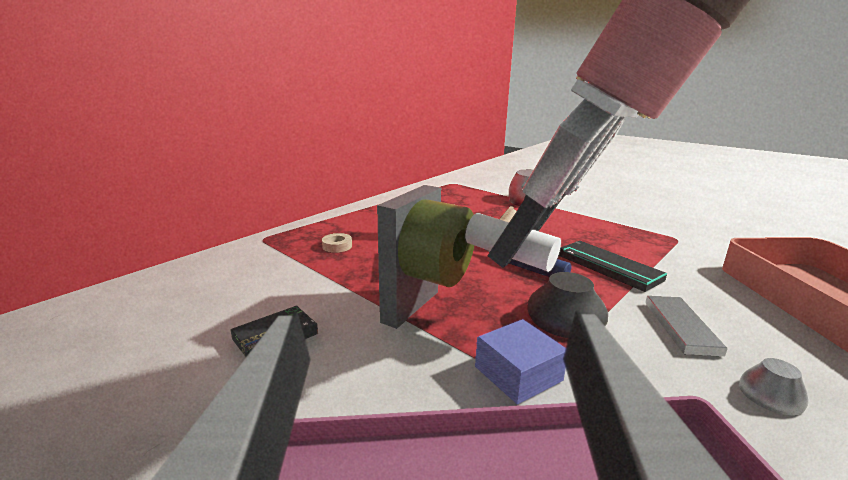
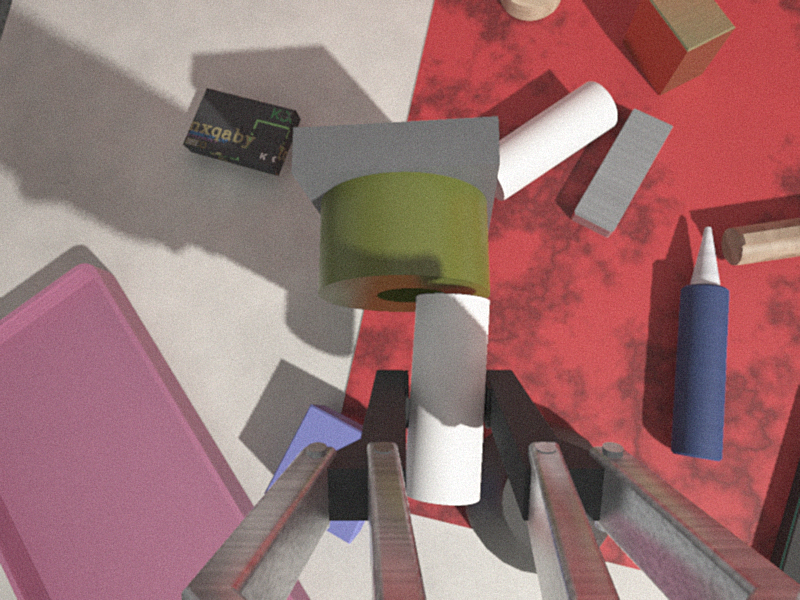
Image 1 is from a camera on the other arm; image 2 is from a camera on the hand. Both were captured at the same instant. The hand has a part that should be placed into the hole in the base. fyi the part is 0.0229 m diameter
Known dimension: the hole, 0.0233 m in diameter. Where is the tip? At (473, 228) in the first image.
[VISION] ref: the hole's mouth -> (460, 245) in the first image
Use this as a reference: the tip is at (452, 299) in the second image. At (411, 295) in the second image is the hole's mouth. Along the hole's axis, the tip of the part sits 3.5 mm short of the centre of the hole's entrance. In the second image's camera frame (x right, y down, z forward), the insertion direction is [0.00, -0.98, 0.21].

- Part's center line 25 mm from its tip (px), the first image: (505, 238)
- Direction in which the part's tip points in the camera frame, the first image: [-0.81, -0.30, 0.50]
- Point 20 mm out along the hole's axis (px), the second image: (411, 354)
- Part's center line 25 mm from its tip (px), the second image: (448, 378)
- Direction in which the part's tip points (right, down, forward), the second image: [0.07, -0.99, 0.12]
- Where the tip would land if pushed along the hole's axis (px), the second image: (452, 288)
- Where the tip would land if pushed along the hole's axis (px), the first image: (469, 227)

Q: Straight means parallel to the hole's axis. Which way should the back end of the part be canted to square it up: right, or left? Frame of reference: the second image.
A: It should be canted right.

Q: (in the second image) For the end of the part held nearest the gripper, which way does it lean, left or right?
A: left

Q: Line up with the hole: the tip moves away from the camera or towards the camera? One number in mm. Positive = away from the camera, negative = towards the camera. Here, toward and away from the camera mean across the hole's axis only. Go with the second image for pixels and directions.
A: 10

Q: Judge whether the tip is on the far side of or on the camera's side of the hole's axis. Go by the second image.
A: Camera's side

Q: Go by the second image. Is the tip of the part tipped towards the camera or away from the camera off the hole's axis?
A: Towards

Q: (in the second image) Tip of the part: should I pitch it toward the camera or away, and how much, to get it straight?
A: Away, 4°

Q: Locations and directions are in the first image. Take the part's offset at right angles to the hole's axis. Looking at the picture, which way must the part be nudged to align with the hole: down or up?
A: Down
